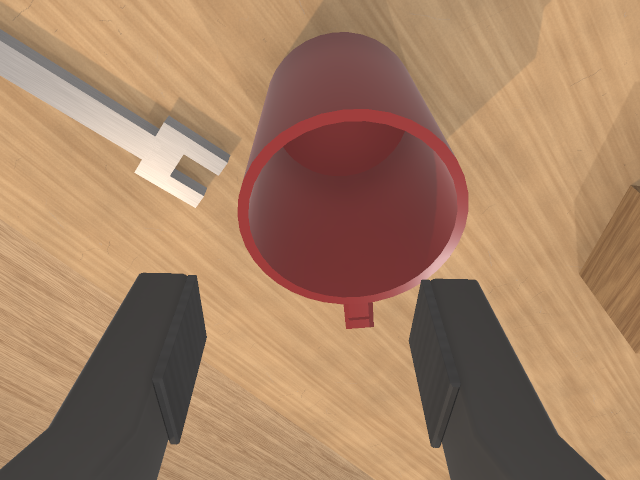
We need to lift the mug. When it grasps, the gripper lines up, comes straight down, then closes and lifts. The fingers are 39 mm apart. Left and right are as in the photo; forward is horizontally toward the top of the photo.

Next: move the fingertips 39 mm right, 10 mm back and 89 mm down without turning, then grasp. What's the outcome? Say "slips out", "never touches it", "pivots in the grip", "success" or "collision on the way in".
success
